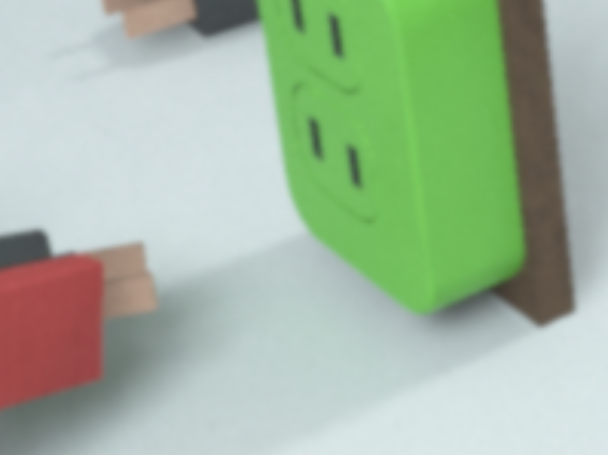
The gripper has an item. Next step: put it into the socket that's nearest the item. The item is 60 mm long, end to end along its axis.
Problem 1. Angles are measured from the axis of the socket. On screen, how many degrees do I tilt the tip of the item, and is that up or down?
13°, up
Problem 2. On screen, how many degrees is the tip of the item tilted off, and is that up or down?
13°, down
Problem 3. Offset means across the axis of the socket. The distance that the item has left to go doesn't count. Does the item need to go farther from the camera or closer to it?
Closer to the camera, by 5 mm.
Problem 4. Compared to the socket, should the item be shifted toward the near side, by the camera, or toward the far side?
Toward the near side, 5 mm.
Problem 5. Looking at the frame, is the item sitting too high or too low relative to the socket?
Too low
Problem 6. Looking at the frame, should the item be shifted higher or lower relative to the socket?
Higher
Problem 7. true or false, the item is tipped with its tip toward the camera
true
